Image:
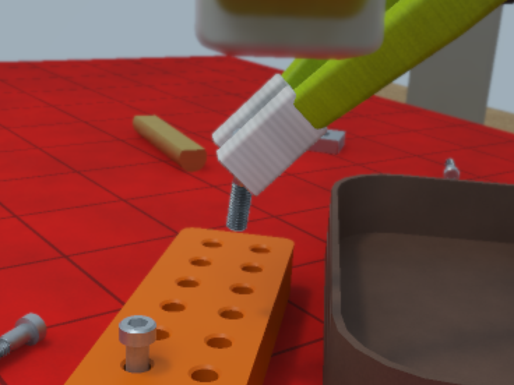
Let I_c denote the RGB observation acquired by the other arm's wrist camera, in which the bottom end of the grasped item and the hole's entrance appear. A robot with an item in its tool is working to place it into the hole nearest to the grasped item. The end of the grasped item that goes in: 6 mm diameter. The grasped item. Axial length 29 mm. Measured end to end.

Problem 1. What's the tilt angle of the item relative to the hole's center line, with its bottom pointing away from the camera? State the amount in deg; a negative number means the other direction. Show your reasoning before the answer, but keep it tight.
If it were straight, the item would be seen about 70° from end-on
It's seen about 58° from end-on
Its tail end leans 70 - 58 = 12° towards the camera, so its bottom points away from the camera
=> 12
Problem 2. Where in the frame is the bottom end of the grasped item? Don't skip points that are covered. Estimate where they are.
(236,226)
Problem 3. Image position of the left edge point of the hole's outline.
(220,312)
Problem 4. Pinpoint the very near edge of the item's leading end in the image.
(235,231)
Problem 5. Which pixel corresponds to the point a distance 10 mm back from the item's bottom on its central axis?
(241,196)
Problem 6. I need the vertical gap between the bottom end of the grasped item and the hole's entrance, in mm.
27.0
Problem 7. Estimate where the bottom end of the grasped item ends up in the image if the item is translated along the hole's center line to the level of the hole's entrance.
(231,311)
